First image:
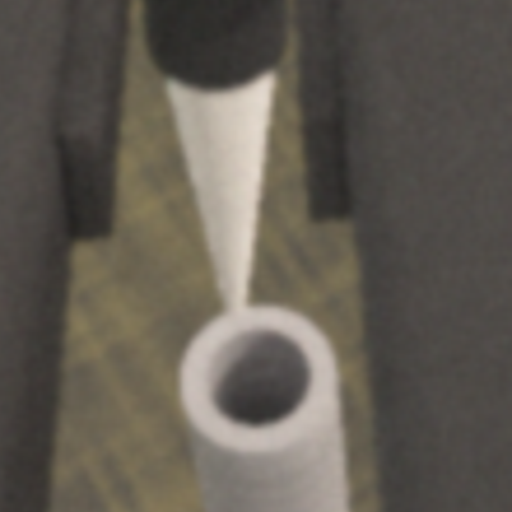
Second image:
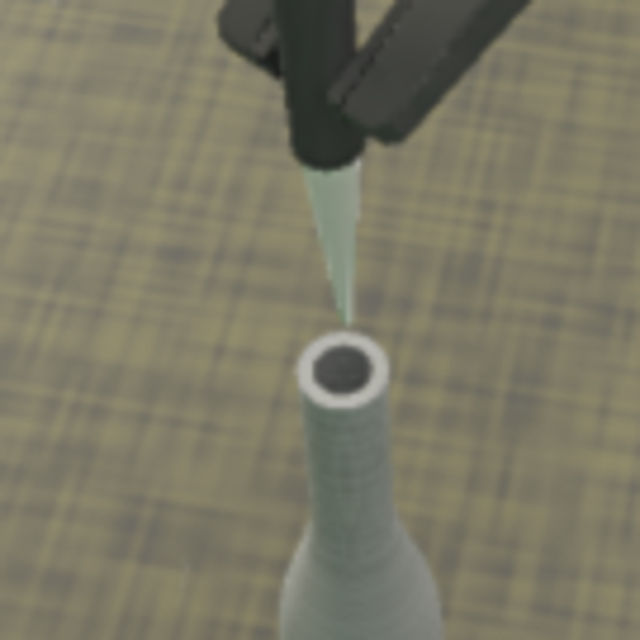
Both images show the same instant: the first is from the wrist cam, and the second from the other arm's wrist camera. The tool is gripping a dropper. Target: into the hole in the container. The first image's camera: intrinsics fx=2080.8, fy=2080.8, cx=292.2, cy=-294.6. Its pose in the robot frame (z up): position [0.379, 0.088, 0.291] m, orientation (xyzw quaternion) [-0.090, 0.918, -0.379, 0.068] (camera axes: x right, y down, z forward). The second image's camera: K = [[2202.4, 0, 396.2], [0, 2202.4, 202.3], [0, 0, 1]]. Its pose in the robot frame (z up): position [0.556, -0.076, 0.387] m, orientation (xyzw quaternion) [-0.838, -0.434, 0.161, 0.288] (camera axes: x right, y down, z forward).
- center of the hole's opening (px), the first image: (258, 377)
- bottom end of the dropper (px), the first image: (234, 304)
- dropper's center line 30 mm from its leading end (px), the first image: (220, 77)
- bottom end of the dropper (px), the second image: (346, 320)
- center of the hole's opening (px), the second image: (342, 370)
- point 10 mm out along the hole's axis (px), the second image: (339, 328)
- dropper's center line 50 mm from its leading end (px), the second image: (319, 56)
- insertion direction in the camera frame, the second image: [0.02, 0.62, 0.78]
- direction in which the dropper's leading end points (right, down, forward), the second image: [0.05, 0.65, 0.76]
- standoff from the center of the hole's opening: 12 mm
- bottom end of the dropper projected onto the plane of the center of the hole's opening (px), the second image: (350, 372)
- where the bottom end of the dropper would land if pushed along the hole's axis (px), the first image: (246, 382)
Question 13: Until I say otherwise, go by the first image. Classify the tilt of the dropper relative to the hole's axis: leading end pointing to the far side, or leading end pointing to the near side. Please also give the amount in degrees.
far side, 1.0°
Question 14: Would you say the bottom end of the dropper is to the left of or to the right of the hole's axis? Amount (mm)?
left, 1 mm
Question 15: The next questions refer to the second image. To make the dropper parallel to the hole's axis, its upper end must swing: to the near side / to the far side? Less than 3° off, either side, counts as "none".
none
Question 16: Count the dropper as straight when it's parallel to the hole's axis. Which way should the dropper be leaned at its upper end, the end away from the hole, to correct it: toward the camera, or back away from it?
Toward the camera
